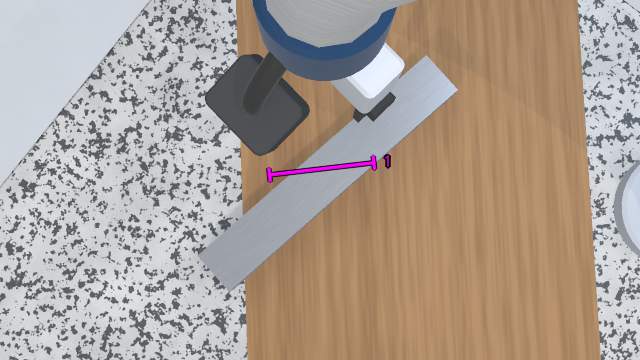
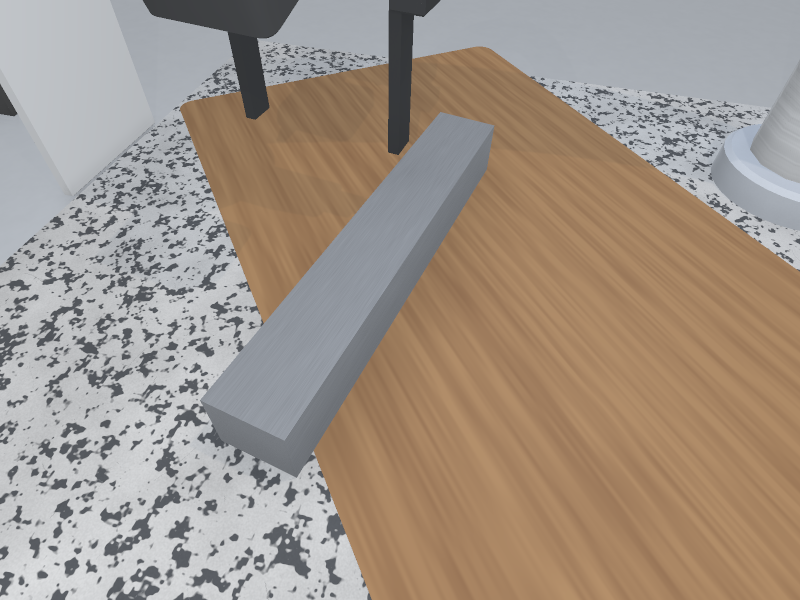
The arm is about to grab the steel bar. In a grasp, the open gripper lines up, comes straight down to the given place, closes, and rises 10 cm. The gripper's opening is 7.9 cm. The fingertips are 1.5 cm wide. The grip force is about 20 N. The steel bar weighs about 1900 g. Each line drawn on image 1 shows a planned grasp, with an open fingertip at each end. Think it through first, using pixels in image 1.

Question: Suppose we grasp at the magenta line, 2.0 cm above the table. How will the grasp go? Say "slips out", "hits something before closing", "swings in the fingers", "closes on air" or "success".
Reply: Open fingertips: [269, 174] and [373, 162]
Way in: a finger hits the steel bar at [382, 156].
Answer: hits something before closing
